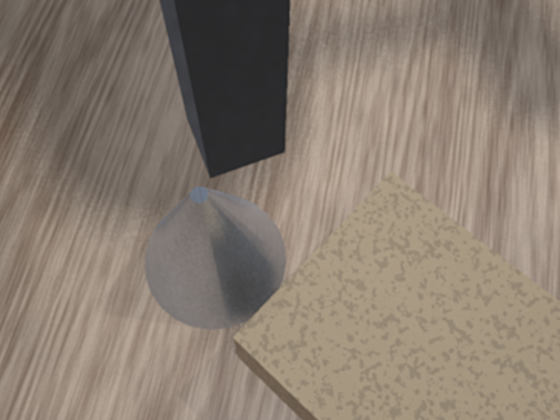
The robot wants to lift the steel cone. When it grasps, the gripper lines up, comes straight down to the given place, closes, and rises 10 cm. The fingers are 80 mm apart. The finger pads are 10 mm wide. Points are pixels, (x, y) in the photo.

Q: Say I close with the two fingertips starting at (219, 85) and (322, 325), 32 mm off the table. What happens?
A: The fingers miss it, and close on air.
